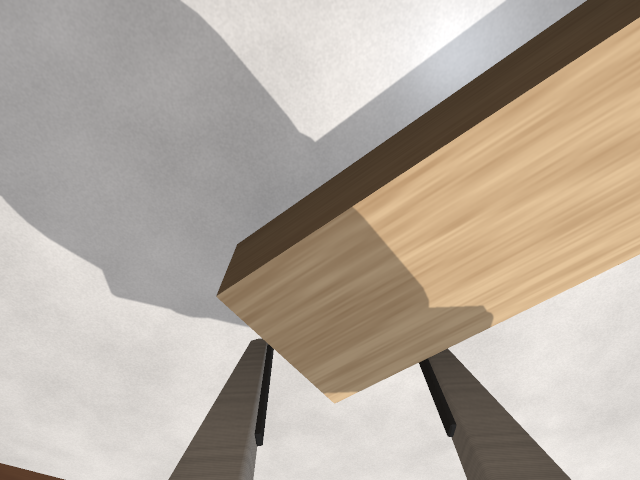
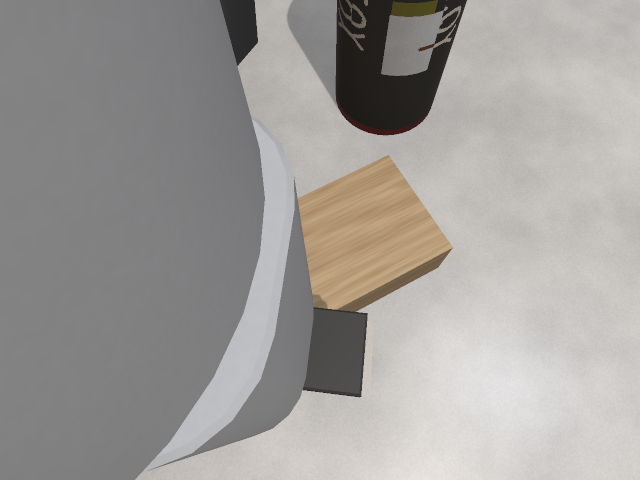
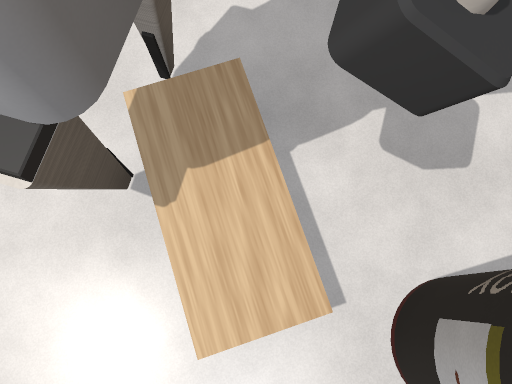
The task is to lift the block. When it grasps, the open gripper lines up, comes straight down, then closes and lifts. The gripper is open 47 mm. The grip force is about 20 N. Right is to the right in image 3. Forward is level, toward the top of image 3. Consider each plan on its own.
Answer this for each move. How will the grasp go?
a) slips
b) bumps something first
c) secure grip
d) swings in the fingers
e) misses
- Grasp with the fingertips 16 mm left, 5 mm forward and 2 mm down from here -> e
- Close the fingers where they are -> a
